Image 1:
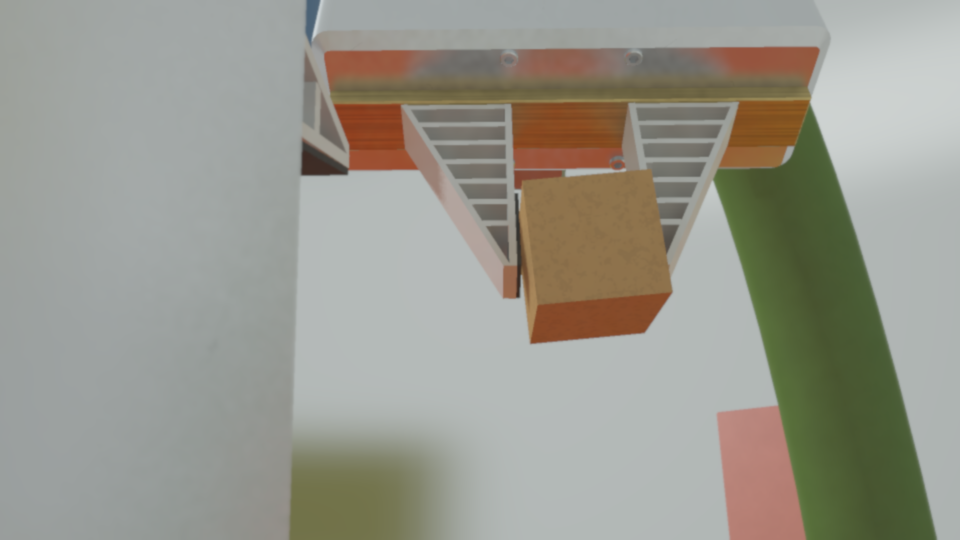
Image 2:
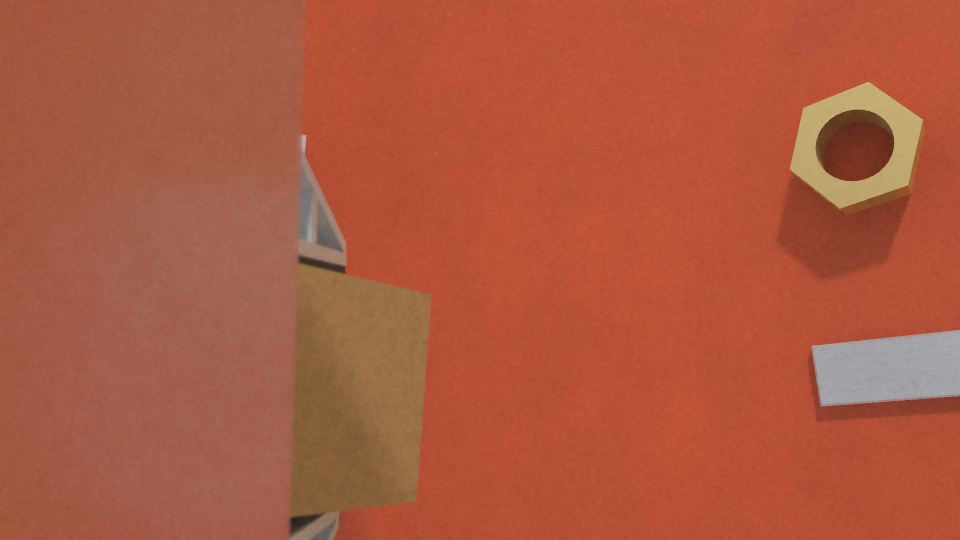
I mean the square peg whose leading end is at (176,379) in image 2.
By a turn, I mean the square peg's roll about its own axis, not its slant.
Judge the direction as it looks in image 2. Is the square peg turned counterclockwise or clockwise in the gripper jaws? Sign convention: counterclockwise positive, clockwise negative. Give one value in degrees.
-5
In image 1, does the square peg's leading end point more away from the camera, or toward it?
toward
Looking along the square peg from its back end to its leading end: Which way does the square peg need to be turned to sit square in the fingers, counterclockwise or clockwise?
counterclockwise
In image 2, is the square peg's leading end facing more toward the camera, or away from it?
away
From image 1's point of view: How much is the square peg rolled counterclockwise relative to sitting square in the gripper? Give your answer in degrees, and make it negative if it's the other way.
5
